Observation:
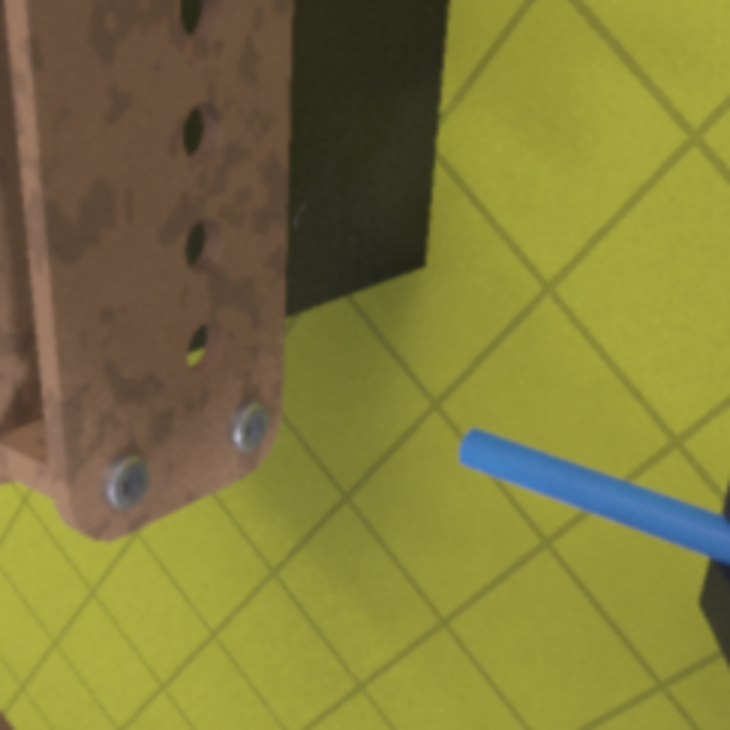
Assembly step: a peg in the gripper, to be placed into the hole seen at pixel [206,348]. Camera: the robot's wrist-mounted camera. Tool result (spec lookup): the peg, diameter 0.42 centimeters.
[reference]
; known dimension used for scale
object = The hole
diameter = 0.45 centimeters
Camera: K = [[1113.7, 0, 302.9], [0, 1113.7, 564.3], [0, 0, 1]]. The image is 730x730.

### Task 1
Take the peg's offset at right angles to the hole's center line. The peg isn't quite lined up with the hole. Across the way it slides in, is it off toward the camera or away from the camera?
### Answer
away
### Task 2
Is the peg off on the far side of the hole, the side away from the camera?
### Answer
Yes
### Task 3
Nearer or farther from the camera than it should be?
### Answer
farther
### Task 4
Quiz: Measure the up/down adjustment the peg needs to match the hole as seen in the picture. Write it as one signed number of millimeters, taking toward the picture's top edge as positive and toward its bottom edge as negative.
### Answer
+1 mm
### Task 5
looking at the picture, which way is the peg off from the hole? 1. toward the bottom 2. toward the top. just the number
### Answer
1
